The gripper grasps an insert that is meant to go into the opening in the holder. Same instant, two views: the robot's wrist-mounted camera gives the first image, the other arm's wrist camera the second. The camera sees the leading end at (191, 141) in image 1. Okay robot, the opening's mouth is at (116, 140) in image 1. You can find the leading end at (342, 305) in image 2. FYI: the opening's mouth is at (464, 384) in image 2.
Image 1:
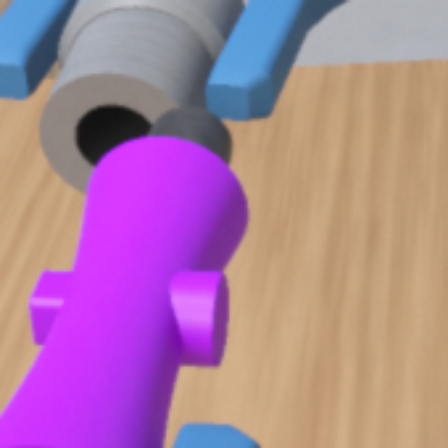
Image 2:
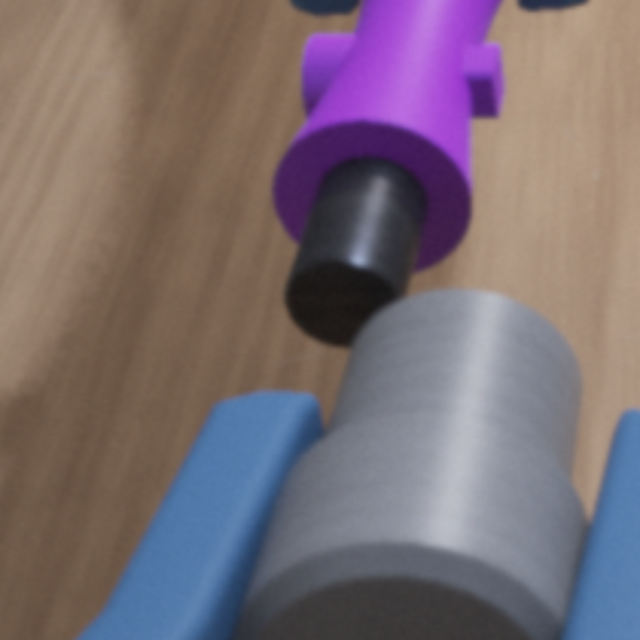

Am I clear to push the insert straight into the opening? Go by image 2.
Not yet. Swing the insert's tail end 3 degrees away from the viewer, pivoting on its leading end. Move the insert 8.8 mm to the right. Then push it straight in.
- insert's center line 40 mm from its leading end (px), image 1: (81, 441)
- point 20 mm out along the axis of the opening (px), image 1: (63, 275)
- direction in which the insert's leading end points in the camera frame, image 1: [0.10, -0.42, 0.90]
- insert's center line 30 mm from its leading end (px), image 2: (416, 50)
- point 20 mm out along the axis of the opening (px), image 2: (503, 204)
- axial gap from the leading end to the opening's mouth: 4.3 mm
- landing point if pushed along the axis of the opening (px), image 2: (329, 347)
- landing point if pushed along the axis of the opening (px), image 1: (200, 115)
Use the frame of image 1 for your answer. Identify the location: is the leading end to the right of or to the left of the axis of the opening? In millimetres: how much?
right, 6.6 mm
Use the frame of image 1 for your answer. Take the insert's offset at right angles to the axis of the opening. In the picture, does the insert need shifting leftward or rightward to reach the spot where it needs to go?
It needs shifting leftward.
